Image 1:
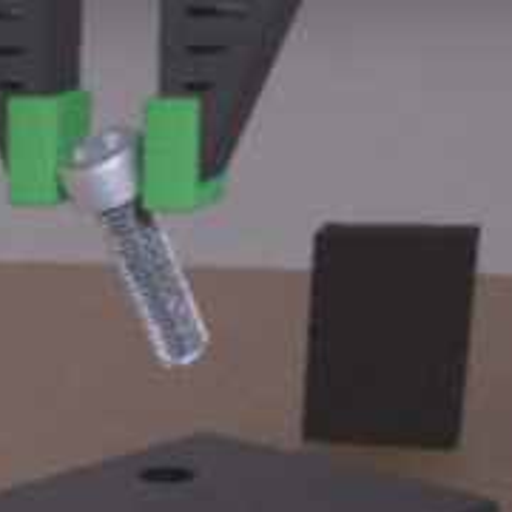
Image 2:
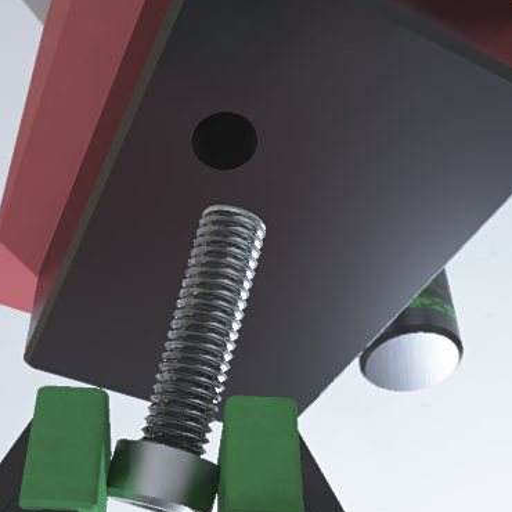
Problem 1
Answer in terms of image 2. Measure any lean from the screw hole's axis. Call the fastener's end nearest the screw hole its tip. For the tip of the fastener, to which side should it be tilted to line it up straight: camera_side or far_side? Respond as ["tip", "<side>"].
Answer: ["tip", "far_side"]
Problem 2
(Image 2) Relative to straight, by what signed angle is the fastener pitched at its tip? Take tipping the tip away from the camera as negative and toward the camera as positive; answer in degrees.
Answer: +25°
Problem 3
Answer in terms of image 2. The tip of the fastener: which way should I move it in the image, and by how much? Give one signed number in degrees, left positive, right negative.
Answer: 15°
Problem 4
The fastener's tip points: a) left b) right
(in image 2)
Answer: b
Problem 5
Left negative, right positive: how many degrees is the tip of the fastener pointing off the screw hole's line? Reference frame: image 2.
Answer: 15°
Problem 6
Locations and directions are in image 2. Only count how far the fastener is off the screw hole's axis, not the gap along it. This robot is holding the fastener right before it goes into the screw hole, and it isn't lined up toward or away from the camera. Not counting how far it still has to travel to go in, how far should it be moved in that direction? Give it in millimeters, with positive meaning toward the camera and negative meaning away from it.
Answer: -2 mm
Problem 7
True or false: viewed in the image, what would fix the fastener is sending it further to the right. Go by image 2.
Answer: False
